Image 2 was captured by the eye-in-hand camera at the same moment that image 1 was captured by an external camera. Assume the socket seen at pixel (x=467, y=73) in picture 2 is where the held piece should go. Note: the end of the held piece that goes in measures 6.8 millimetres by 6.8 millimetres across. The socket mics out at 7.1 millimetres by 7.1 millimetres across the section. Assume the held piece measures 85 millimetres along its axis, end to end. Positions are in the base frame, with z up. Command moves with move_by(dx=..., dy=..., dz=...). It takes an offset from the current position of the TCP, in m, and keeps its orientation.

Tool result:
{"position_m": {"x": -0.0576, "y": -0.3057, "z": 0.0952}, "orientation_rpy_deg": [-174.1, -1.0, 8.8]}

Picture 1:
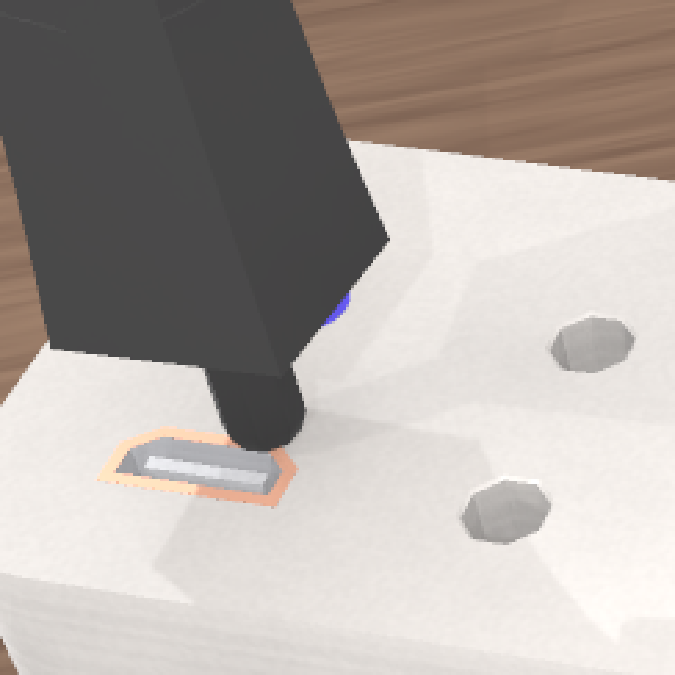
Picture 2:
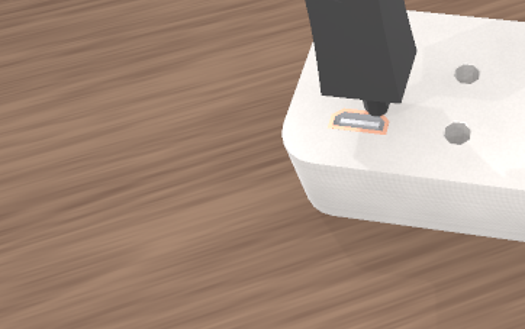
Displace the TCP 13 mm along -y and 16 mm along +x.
move_by(dx=0.0160, dy=-0.0130, dz=0.0000)
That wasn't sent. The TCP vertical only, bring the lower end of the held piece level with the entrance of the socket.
move_by(dx=0.0000, dy=0.0000, dz=-0.0009)
